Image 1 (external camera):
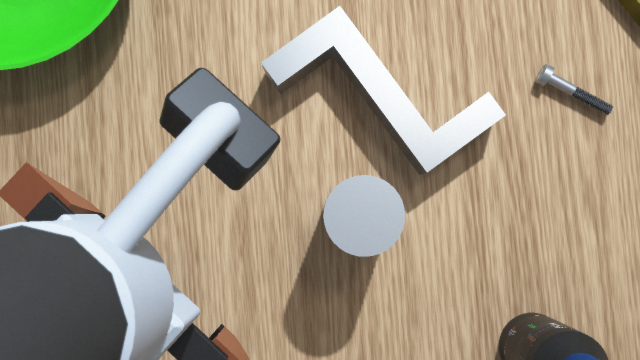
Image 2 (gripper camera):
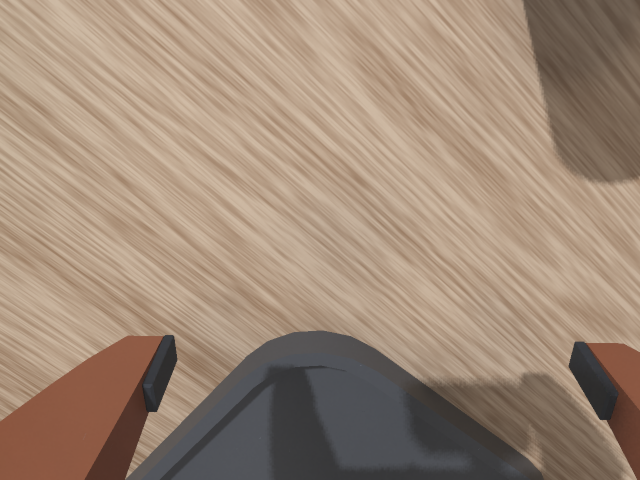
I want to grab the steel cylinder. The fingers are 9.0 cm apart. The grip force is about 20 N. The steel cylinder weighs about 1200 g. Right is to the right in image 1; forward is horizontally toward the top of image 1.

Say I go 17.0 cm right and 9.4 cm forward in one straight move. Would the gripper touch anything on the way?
No
